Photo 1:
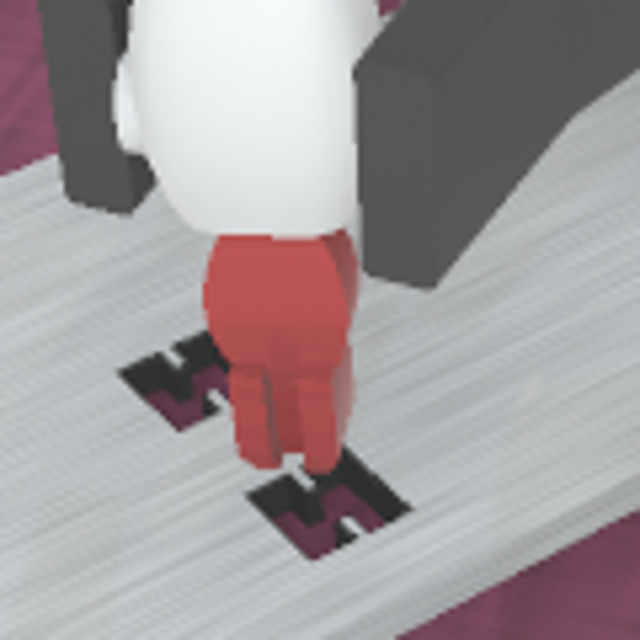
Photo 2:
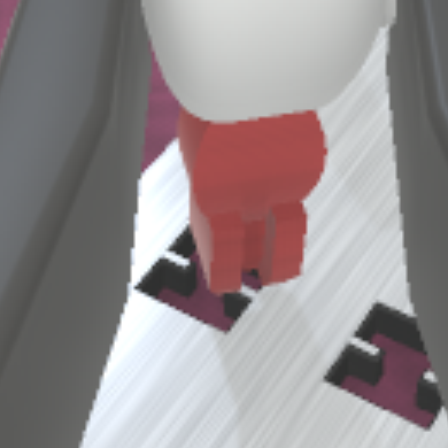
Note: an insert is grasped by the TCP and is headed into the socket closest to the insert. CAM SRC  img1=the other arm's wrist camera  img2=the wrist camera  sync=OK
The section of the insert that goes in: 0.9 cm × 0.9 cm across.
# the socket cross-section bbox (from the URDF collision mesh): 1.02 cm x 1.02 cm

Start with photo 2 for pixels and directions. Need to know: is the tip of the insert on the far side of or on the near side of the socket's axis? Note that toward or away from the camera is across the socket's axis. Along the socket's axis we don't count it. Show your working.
Photo 2: lower end at [242, 261], socket at [209, 274]
Photo 1: lower end at [299, 446], socket at [328, 502]
Let g be the gap along the axis, d the offset away from photo 2's camera, and s the offset to the right in photo 2
s ≈ 3.4 mm
In photo 2 it looks 1.0 mm out along the axis: 0.65 g + 0.76 d - 0.01 s = 1.0
In photo 1 it looks 5.1 mm out along the axis: 0.74 g - 0.61 d + 0.28 s = 5.1
Solving: g = 3.9 mm, d = -2.0 mm
=> Near side
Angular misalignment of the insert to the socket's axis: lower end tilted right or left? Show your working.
Lower end at [242, 261]
30 mm back along its center line: [258, 34]
If it were straight, that would be at [238, 24]
The difference has a component of 19.5 px right
At about 11.9 px/mm, that's 19.5 / 11.9 = 1.6 mm
Its top leans asin(1.6 / 30) = 3° that way, so its lower end points left
=> Left
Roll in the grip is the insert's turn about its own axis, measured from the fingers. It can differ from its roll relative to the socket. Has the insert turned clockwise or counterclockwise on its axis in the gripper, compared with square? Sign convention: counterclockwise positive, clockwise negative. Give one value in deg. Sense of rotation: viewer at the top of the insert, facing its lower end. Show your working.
Across its lower end, its midline runs from [209, 267] to [275, 256]
Square in the fingers, that would run from [208, 260] to [276, 263]
So it's rolled about 15° counterclockwise
=> +15
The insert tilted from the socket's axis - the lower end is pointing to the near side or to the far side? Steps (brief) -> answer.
Lower end at [242, 261]
30 mm back along its center line: [258, 34]
If it were straight, that would be at [238, 24]
The difference has a component of 10.0 px to the near side
At about 7.53 px/mm, that's 10.0 / 7.53 = 1.3 mm
Its top leans asin(1.3 / 30) = 2° that way, so its lower end points to the far side
=> Far side
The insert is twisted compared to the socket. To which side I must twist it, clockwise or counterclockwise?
Counterclockwise
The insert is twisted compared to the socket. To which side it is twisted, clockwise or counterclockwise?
Clockwise
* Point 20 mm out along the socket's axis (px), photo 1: [317, 324]
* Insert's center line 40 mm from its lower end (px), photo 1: [255, 42]
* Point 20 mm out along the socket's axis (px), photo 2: [203, 129]
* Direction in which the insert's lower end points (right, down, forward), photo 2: [-0.06, 0.74, 0.67]
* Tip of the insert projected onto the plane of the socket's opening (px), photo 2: [243, 288]
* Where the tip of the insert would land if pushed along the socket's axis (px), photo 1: [301, 479]
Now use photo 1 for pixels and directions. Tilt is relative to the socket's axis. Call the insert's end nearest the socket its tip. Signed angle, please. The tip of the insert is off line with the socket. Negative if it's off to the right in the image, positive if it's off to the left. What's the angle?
-2°
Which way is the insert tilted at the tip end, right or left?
Right
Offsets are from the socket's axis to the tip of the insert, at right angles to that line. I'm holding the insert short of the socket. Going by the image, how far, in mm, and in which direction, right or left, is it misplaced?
2.2 mm, left
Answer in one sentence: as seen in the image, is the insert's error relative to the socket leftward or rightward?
Its error is leftward.
